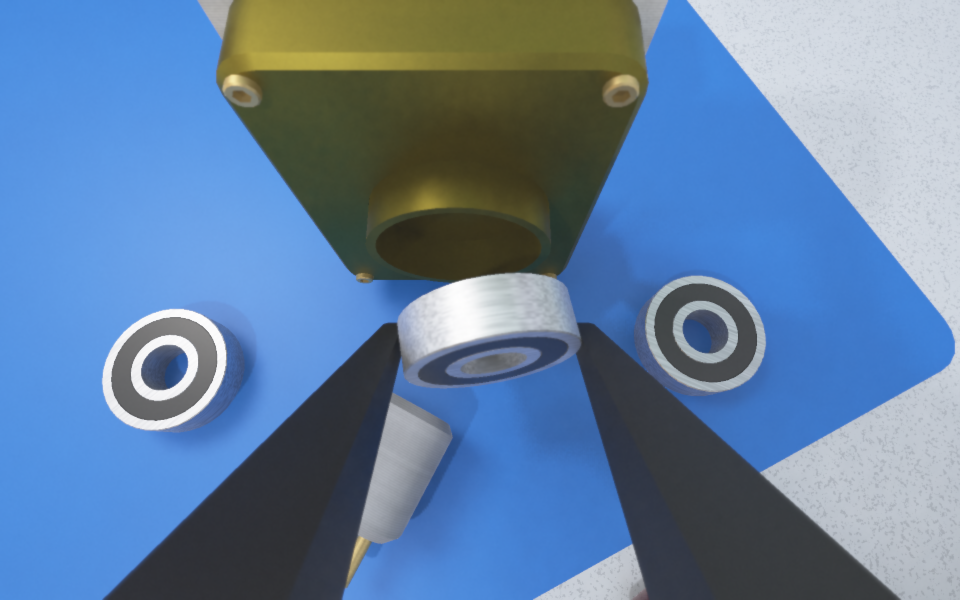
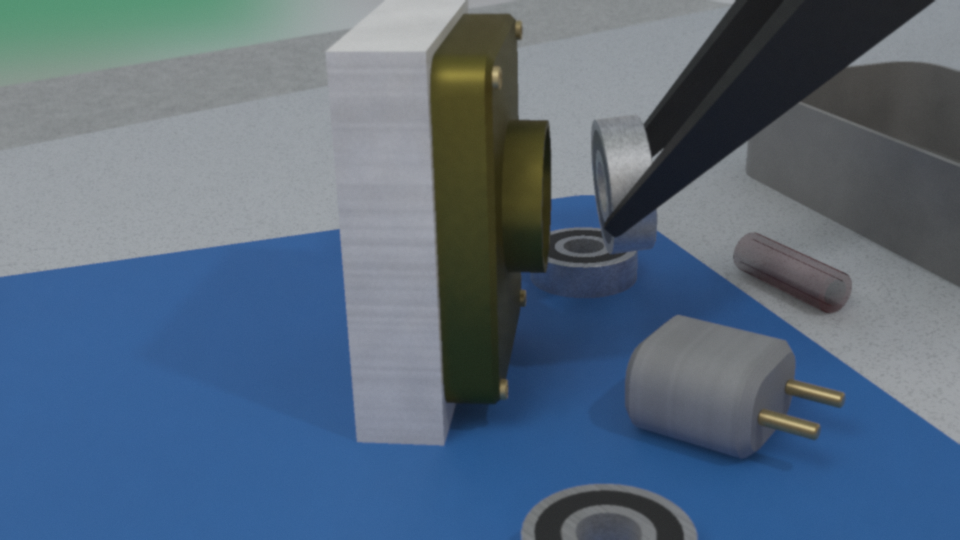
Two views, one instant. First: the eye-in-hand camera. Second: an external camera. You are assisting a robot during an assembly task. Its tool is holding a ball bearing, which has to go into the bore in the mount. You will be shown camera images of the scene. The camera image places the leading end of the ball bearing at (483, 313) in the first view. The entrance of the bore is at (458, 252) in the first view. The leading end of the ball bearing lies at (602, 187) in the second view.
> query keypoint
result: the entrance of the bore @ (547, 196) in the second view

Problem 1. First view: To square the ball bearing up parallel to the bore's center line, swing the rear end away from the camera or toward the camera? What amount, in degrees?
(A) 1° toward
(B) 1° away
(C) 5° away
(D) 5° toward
C
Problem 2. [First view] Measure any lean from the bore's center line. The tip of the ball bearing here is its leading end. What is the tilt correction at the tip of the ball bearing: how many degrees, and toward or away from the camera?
5° toward the camera
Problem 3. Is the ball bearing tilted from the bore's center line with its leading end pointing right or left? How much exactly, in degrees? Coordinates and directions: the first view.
10° left
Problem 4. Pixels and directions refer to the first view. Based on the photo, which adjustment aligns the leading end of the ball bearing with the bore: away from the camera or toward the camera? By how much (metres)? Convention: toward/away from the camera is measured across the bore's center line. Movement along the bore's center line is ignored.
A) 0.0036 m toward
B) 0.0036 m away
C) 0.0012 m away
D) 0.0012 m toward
C
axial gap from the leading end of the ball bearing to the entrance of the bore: 0.0154 m
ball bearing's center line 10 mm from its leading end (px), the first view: (492, 355)
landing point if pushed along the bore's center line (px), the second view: (548, 186)
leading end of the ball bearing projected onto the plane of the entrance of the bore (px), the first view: (483, 250)
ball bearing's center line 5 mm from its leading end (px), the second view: (619, 184)
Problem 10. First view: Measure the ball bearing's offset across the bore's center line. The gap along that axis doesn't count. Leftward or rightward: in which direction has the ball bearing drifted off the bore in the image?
Rightward
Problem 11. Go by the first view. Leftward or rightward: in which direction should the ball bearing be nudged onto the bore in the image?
Leftward
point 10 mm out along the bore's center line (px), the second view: (582, 197)
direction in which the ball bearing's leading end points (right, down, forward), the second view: [-0.99, 0.12, -0.01]
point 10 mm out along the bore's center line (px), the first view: (458, 292)
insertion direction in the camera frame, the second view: [-0.99, -0.02, 0.12]
